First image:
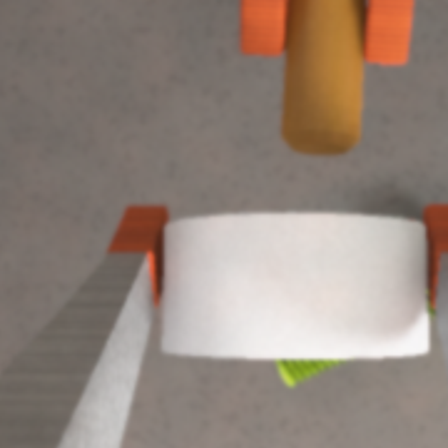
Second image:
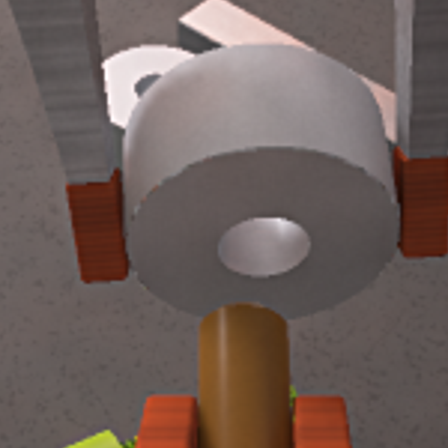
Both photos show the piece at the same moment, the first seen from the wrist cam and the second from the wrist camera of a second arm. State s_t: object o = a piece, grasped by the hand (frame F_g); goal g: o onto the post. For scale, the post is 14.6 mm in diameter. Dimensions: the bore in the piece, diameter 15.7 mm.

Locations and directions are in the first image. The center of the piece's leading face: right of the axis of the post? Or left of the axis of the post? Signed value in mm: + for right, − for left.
-3.7
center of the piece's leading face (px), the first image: (295, 227)
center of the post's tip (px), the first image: (319, 149)
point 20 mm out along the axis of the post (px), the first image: (314, 259)
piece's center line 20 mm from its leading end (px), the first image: (295, 339)
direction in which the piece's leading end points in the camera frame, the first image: [0.00, -0.99, 0.11]
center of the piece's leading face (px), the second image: (263, 248)
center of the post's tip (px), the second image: (243, 320)
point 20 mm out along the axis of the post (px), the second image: (241, 222)
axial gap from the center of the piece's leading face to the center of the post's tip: 14.5 mm
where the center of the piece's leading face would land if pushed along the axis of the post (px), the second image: (266, 320)
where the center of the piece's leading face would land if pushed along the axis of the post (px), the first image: (299, 149)
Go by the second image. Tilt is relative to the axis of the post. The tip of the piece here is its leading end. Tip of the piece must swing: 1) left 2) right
1
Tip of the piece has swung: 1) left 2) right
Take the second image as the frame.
2
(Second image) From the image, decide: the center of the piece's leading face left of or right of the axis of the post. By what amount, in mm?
right, 3.7 mm
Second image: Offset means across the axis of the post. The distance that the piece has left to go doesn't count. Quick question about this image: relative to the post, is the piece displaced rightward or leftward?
It's displaced rightward.
